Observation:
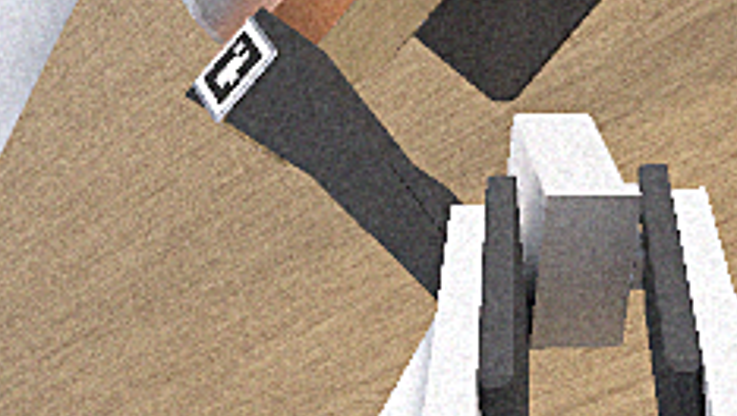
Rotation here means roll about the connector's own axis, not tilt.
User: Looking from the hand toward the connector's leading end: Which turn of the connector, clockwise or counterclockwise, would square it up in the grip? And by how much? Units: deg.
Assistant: 10° counterclockwise
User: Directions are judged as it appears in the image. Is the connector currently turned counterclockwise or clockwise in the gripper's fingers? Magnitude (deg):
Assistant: 10° clockwise
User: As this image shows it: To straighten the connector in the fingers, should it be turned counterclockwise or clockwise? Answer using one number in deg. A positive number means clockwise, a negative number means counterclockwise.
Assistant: -10
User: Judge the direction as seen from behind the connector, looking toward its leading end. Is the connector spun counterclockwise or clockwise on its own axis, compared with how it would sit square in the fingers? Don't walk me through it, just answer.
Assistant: clockwise
